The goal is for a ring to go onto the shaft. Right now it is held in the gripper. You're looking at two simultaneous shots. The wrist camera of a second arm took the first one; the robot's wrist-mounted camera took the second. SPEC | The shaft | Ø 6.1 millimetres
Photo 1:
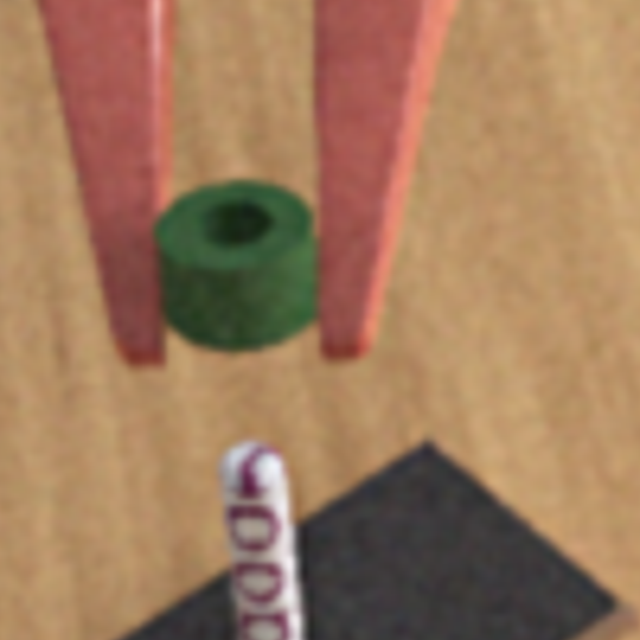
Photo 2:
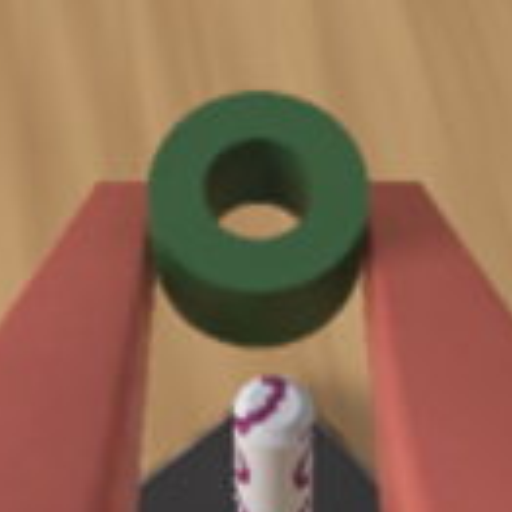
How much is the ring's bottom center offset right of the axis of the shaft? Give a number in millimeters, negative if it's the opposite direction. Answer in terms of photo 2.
-1
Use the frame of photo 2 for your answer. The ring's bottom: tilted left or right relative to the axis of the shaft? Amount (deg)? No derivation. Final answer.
0°
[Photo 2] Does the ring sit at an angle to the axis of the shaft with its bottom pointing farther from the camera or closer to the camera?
Farther
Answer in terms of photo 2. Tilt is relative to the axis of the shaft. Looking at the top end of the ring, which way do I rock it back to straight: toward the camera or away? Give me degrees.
Away from the camera, 9°
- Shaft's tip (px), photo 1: (249, 459)
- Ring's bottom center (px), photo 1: (242, 309)
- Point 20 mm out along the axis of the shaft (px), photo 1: (232, 309)
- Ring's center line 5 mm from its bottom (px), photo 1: (238, 263)
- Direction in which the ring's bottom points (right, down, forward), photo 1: [0.06, 0.80, 0.60]
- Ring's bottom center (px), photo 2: (258, 251)
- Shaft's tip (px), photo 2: (273, 403)
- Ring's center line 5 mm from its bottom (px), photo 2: (258, 217)
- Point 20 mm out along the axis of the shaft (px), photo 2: (272, 251)
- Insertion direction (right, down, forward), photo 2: [0.00, 0.70, 0.72]
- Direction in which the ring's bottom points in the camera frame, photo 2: [-0.01, 0.57, 0.82]
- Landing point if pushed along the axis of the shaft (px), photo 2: (261, 403)
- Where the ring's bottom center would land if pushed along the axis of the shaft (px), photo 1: (259, 458)
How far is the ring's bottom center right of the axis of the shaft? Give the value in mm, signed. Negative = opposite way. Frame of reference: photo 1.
+1
